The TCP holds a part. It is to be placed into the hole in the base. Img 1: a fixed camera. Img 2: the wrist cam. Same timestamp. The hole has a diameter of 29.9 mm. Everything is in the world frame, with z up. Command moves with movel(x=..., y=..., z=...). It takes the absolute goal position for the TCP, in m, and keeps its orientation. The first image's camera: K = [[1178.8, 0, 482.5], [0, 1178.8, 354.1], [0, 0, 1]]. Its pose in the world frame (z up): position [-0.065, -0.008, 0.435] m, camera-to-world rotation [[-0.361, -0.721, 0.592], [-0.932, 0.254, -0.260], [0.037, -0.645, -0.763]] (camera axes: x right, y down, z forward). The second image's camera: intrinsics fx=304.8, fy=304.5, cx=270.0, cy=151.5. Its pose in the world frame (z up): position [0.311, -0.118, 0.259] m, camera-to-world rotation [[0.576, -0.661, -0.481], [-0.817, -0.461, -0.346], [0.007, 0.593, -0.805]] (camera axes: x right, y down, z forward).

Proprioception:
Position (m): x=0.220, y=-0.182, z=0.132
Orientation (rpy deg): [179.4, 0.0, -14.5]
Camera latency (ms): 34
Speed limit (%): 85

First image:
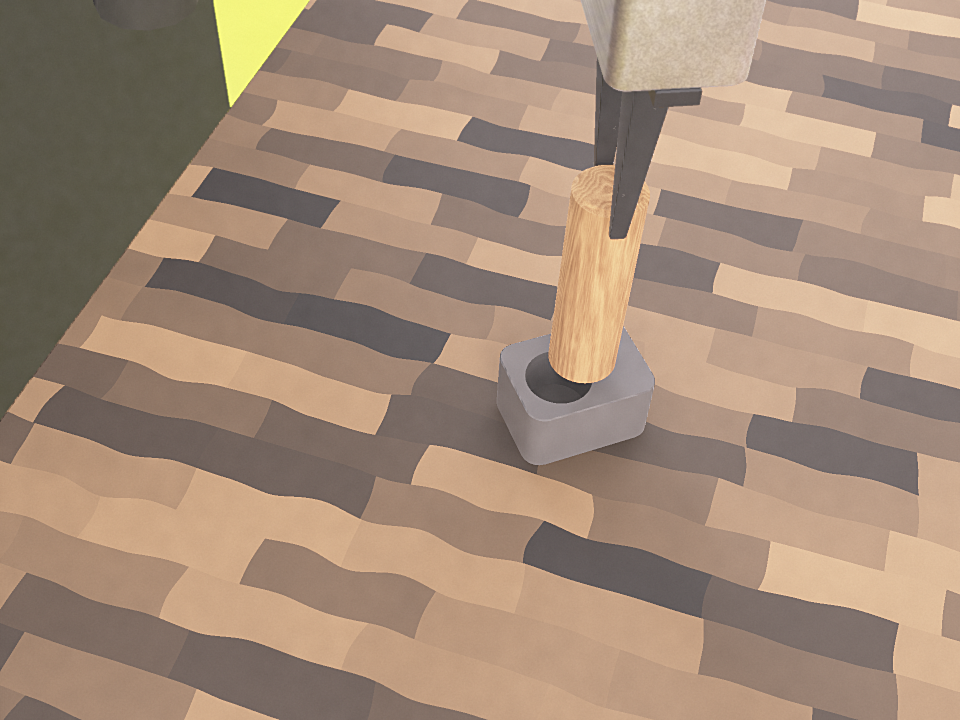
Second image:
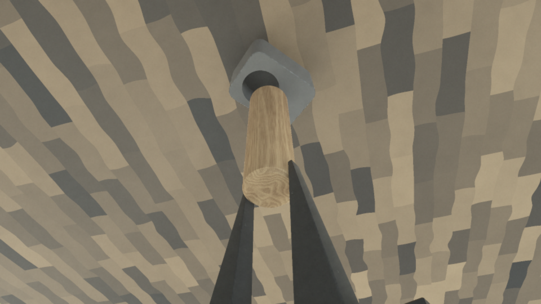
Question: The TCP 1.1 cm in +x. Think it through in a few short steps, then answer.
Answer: Now at x=0.220, y=-0.182, z=0.132
Move by x=0.011, y=0.000, z=0.000
x: 0.220 + 0.011 = 0.231
y: -0.182 + 0.000 = -0.182
z: 0.132 + 0.000 = 0.132
Answer: movel(x=0.231, y=-0.182, z=0.132)

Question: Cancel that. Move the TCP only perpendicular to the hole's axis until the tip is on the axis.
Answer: movel(x=0.222, y=-0.173, z=0.132)
